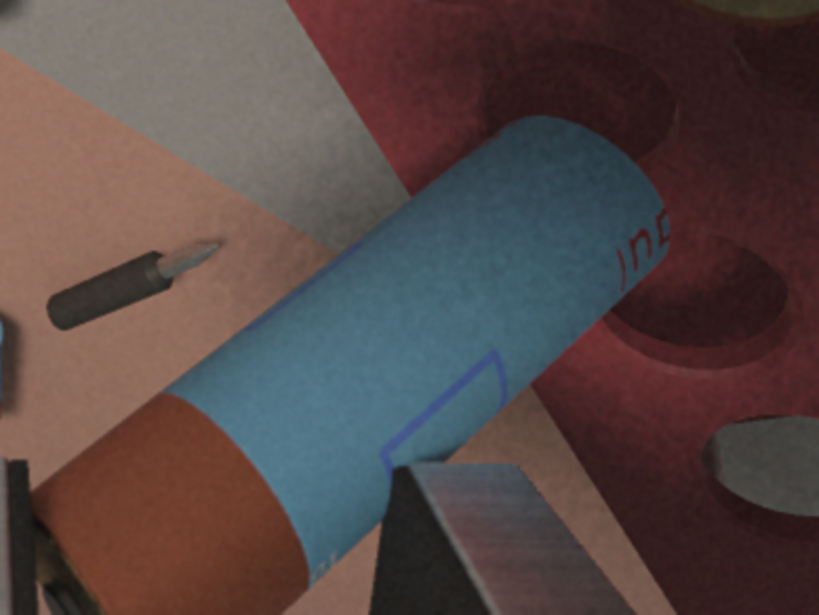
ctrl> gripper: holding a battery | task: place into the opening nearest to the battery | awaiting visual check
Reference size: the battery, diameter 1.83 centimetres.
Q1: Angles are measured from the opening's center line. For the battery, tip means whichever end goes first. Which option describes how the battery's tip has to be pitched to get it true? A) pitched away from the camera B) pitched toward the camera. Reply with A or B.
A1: A
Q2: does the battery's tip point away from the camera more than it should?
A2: no
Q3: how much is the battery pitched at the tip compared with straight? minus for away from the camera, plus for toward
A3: +6°
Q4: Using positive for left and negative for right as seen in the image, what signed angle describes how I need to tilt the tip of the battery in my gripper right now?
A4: 32°
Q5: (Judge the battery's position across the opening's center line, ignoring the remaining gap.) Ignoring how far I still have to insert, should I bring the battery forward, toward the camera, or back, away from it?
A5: I should bring it forward.
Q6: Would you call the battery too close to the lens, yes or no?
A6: No
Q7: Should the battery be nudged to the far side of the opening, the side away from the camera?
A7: No
